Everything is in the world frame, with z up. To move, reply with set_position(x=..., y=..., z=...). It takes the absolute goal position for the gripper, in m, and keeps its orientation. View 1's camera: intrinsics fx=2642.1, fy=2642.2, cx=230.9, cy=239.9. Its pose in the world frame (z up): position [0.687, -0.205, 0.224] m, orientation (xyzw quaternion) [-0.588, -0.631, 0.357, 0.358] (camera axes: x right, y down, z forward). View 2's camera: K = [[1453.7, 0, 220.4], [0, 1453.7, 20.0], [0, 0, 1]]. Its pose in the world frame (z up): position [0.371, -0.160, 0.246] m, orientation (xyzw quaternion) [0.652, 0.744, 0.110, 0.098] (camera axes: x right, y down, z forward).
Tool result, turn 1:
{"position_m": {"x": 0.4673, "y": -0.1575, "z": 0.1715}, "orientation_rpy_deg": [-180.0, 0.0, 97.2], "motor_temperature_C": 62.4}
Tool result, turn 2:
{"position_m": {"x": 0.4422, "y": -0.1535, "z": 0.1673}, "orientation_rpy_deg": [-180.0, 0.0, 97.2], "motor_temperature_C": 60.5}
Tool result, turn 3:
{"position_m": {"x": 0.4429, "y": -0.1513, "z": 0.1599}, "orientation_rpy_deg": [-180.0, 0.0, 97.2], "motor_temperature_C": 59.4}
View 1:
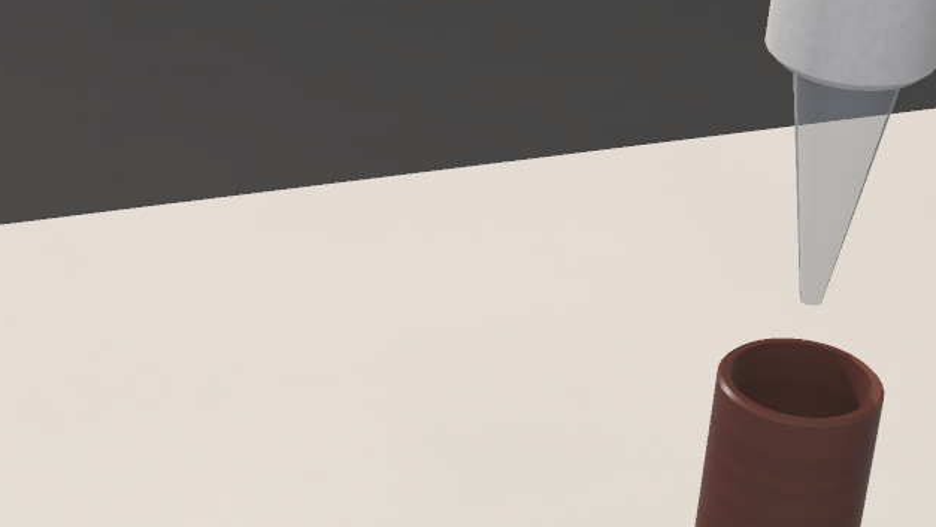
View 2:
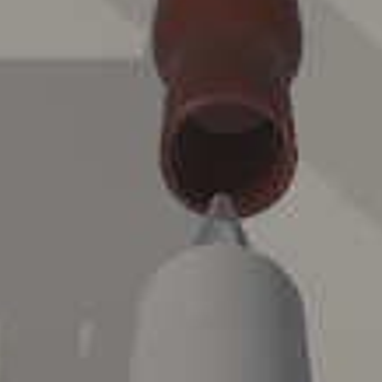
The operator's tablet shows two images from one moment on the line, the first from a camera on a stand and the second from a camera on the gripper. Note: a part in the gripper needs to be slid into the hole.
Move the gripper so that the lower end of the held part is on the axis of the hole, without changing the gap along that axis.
set_position(x=0.4414, y=-0.1507, z=0.1599)
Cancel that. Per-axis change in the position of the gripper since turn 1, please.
{"x": -0.0244, "y": 0.0062, "z": -0.0116}
